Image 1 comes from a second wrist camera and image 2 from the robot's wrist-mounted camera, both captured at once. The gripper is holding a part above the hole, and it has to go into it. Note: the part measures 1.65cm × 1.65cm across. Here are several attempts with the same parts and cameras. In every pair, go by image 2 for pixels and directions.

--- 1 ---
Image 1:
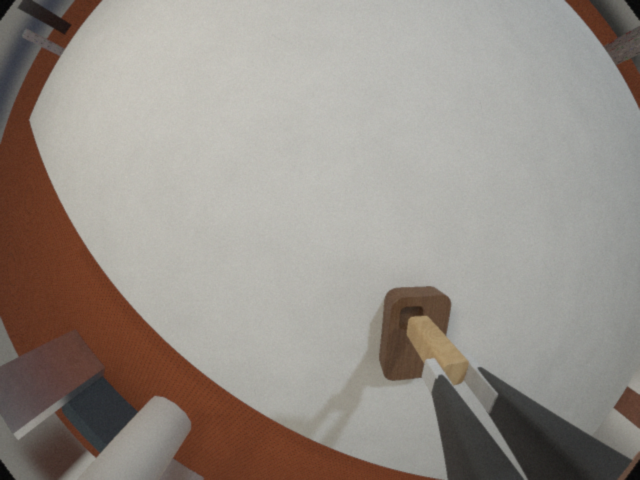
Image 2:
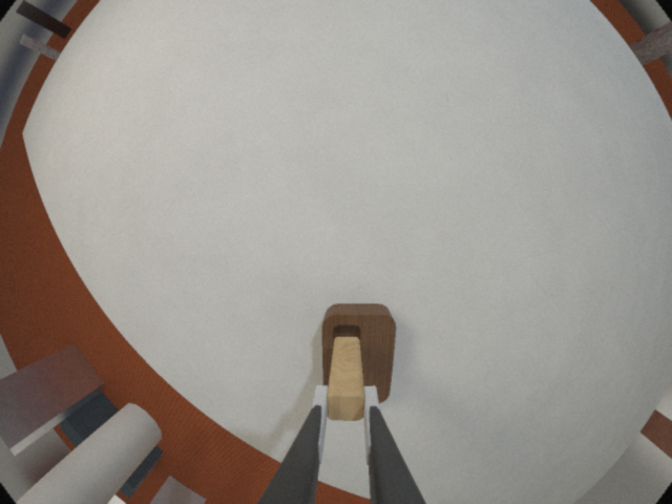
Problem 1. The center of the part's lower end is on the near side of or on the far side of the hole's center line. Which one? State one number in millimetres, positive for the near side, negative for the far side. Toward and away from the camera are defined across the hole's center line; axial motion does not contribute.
0.0

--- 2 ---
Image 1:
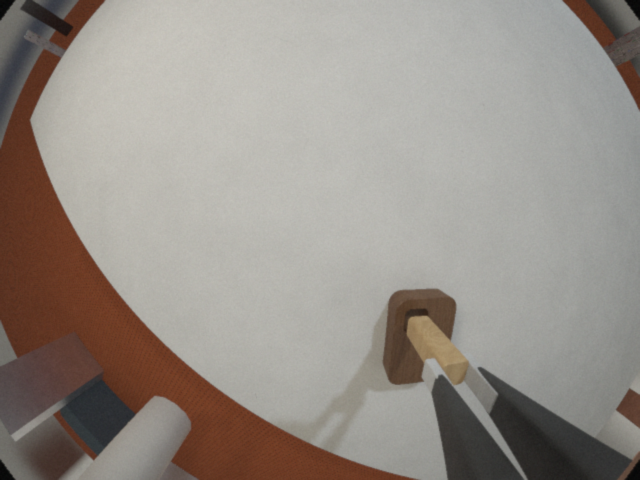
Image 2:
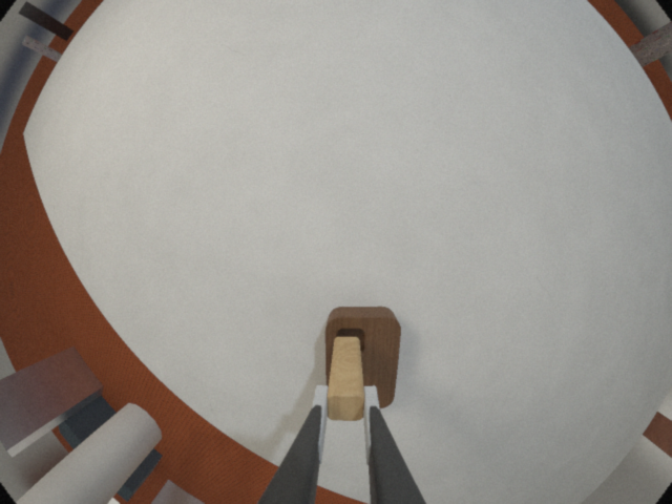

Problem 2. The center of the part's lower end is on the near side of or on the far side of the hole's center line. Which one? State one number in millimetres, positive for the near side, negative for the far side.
+0.3

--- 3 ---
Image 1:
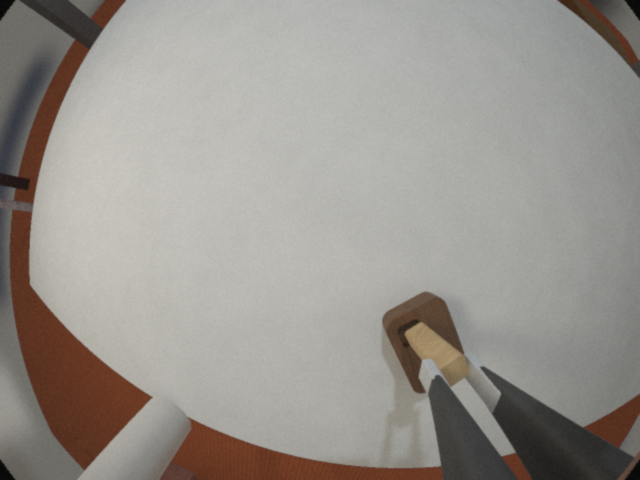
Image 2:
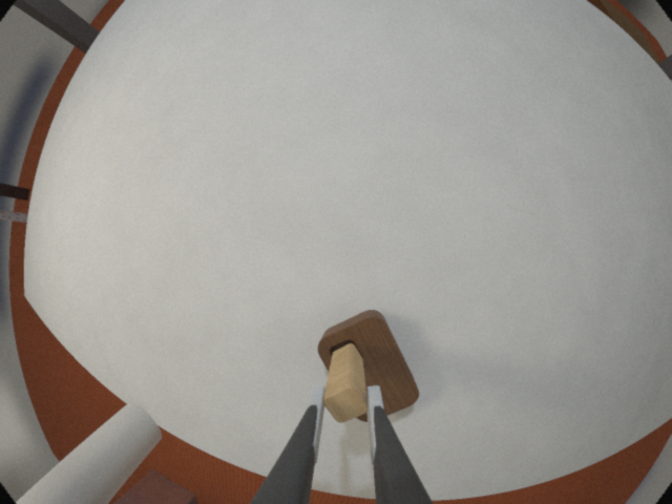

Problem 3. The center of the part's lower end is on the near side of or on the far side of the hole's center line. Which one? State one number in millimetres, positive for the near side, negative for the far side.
+2.5

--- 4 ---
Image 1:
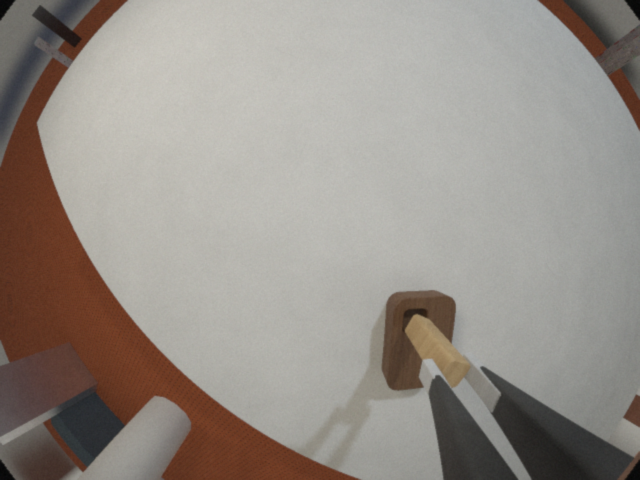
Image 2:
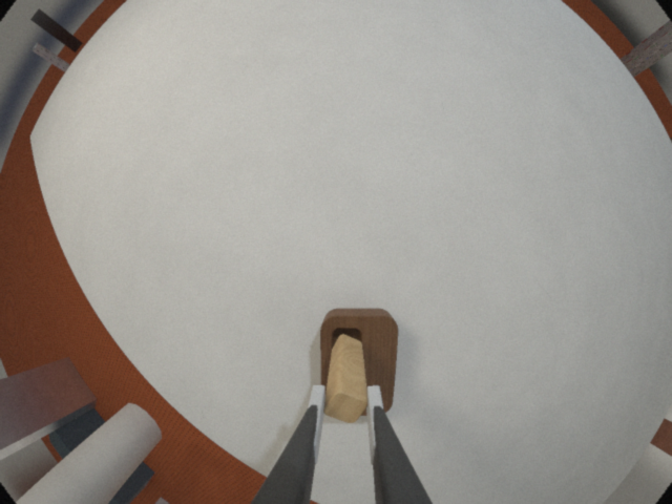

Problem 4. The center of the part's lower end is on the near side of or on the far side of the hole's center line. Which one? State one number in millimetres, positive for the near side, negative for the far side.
-2.1

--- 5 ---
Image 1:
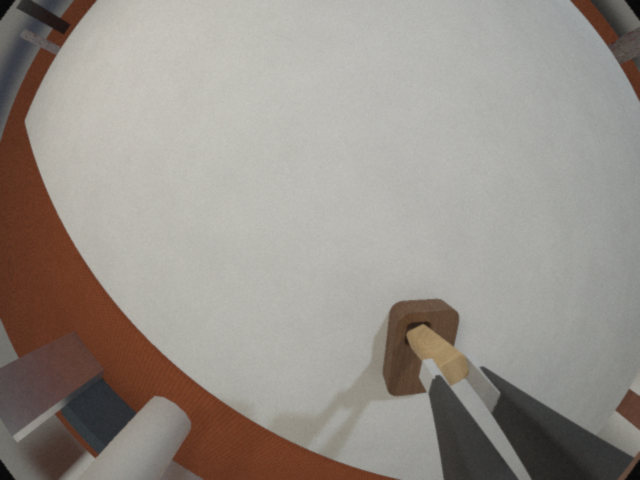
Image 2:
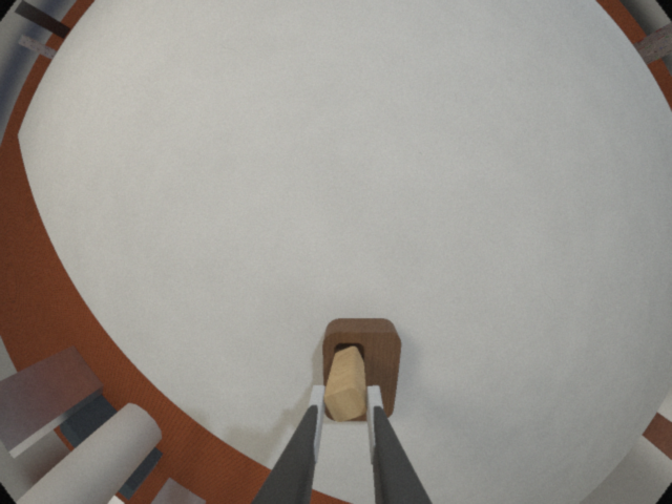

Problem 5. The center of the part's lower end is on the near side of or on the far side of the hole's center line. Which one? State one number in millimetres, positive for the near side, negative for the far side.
-1.7
